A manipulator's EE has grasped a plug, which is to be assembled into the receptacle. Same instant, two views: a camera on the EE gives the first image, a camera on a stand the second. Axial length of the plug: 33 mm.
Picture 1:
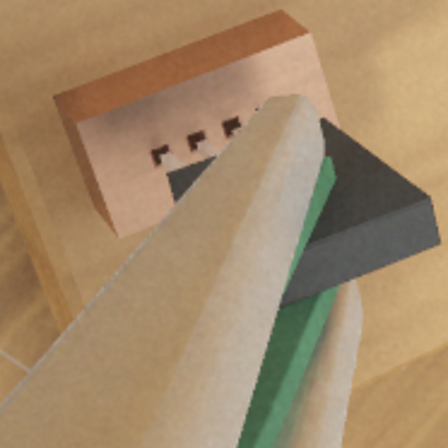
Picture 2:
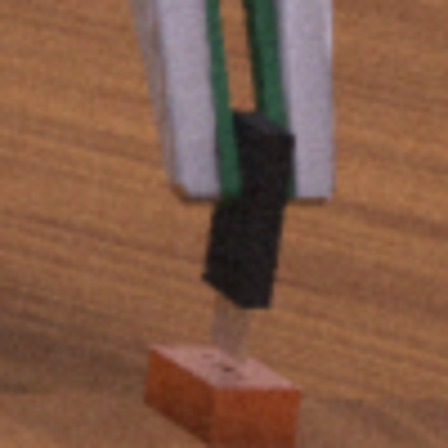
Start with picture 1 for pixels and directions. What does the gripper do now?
Roll the plug 4 degrees counterclockwise, as seen from its rear end. Then push it straight in.
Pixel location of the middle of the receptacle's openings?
(215, 134)
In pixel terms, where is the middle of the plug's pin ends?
(221, 139)
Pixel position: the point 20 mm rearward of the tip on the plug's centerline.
(298, 206)
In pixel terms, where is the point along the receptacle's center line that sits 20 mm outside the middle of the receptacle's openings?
(288, 207)
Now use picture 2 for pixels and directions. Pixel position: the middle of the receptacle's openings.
(224, 367)
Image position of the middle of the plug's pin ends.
(226, 353)
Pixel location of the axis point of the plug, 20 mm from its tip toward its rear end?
(248, 211)
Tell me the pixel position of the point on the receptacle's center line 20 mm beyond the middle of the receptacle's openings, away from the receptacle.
(240, 223)
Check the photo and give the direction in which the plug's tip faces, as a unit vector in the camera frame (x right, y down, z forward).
[-0.12, 0.97, 0.21]
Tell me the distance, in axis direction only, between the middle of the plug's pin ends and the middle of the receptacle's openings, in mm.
1.8
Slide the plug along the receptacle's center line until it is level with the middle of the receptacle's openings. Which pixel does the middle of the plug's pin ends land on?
(225, 366)
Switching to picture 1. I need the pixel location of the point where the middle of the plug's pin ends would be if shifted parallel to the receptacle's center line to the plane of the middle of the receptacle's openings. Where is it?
(215, 133)
